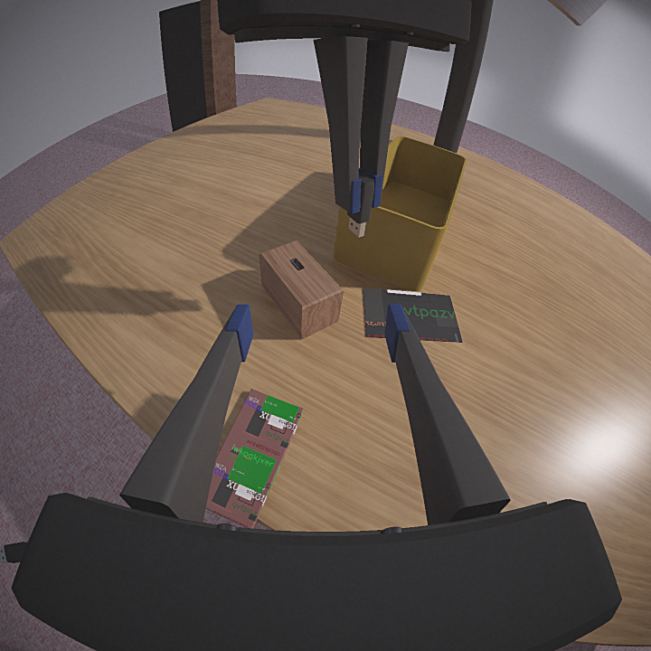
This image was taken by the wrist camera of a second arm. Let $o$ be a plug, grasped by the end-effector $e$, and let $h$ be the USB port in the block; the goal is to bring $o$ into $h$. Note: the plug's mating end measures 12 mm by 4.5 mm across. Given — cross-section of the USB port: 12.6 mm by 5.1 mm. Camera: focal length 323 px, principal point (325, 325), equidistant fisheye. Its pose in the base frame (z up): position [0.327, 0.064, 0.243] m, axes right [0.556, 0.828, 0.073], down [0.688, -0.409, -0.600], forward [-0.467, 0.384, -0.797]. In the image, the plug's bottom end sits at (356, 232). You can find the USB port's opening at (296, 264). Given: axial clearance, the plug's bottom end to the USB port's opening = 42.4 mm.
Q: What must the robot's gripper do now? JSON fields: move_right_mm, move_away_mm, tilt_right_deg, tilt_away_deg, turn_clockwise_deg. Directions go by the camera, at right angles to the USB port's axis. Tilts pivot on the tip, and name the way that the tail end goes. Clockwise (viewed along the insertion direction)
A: {"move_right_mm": -40.3, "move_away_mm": 8.7, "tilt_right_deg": 2, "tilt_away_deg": 0, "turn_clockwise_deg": -2}
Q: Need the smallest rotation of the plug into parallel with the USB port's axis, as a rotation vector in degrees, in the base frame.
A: [-1, 1, 0]
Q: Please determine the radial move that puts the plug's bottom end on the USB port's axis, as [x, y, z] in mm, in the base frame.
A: [-31.2, -26.9, 0.0]
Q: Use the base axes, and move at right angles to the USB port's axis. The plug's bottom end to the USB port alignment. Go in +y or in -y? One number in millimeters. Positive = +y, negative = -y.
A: -27
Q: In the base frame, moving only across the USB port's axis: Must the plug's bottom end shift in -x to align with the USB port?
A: Yes
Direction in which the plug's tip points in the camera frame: [-0.05, 0.60, 0.80]
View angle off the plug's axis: 54.2°
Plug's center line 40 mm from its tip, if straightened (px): (364, 180)
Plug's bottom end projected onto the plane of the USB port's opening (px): (348, 276)
